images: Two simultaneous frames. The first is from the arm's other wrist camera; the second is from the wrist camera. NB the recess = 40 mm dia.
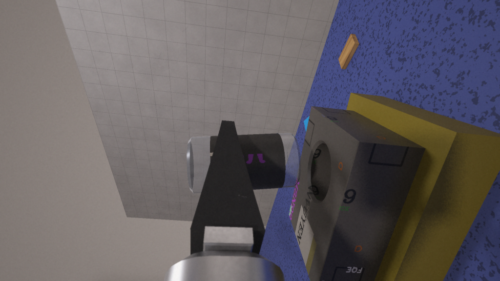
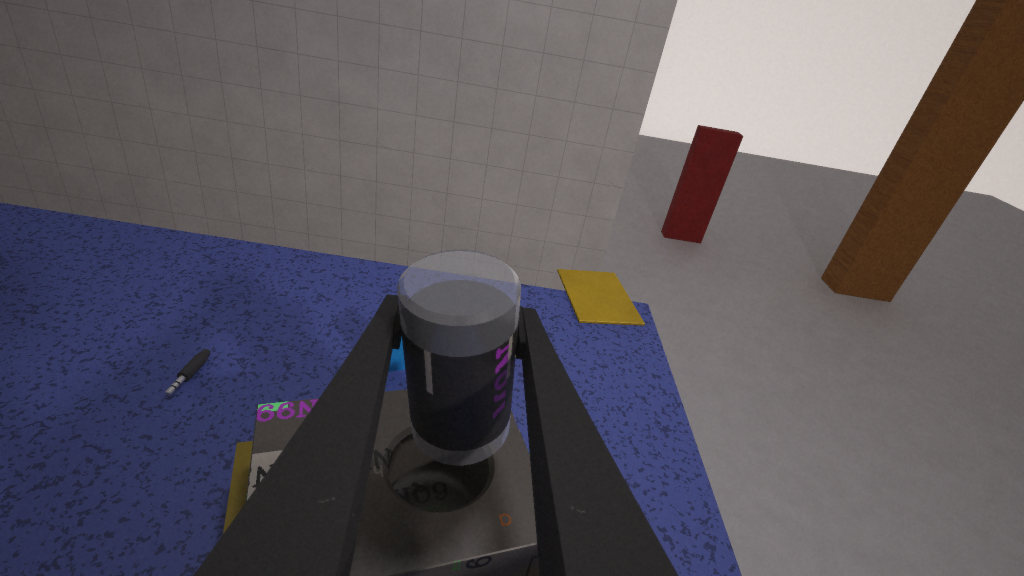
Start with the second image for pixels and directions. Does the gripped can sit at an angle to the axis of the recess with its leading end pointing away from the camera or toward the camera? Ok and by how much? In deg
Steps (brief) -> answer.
If it were straight, the gripped can would be seen about 43° from end-on
It's seen about 37° from end-on
Its rear end leans 43 - 37 = 6° toward the camera, so its leading end points away from the camera
=> away, 6°
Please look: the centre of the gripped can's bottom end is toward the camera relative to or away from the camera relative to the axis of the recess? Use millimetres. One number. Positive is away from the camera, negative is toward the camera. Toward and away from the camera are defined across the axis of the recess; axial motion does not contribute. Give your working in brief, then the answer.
The second image: leading end at [460, 425], recess at [439, 462]
The first image: leading end at [293, 159], recess at [317, 171]
Let g be the gap along the axis, d the offset away from the second image's camera, and s the offset to the right in the second image
s ≈ 6.2 mm
In the second image it looks 13.9 mm out along the axis: 0.63 g + 0.78 d - 0.02 s = 13.9
In the first image it looks 16.5 mm out along the axis: 0.93 g + 0.26 d - 0.25 s = 16.5
Solving: g = 18.6 mm, d = 3.0 mm
=> 3.0
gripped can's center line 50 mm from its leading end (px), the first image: [220, 163]
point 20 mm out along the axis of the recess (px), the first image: [289, 169]
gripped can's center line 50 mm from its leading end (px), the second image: [460, 328]
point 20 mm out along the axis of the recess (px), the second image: [444, 427]
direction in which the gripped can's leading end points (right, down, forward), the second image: [-0.06, 0.79, 0.61]
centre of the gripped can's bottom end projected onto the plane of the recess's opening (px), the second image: [456, 457]
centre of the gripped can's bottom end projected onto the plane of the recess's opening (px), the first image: [319, 161]
